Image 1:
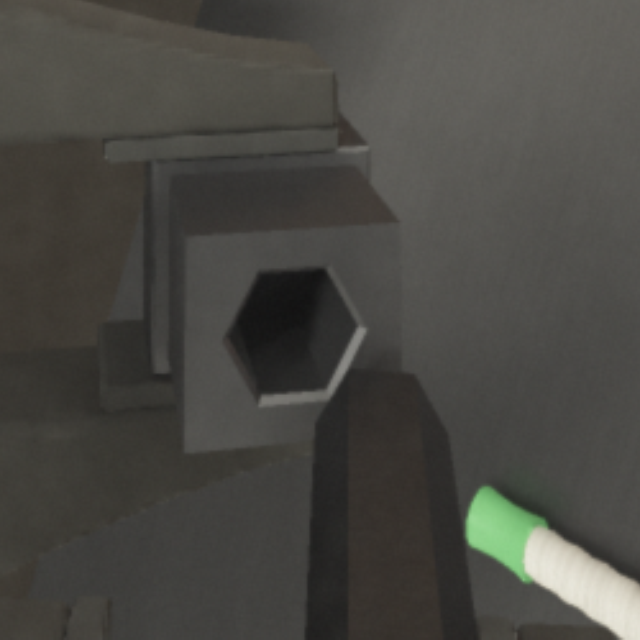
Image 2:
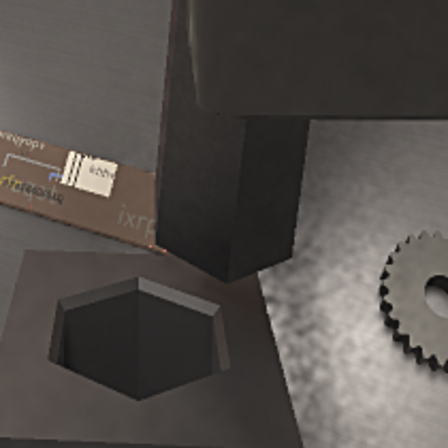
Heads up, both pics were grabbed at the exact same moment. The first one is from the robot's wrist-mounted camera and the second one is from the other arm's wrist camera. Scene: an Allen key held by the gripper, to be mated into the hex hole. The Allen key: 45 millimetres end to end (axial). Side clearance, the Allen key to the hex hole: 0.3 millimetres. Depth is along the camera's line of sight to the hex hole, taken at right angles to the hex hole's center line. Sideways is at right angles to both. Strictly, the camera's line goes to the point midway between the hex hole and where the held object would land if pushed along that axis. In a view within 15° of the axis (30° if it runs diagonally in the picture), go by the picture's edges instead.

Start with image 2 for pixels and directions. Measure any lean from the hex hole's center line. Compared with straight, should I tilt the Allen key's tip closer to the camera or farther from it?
Closer to the camera.
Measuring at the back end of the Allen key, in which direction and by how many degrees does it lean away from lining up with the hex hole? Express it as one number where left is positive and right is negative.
-5°
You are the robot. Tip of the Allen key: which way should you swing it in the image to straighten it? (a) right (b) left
a
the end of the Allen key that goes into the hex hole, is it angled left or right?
left
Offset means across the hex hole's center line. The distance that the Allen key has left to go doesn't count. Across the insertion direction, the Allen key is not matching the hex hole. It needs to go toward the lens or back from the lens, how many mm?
Toward the lens, 6.2 mm.
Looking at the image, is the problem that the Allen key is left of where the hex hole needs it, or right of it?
It's right of it.
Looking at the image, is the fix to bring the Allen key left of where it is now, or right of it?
The fix is to bring it left.
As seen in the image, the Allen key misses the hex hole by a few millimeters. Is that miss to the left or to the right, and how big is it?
To the right, 4.9 mm
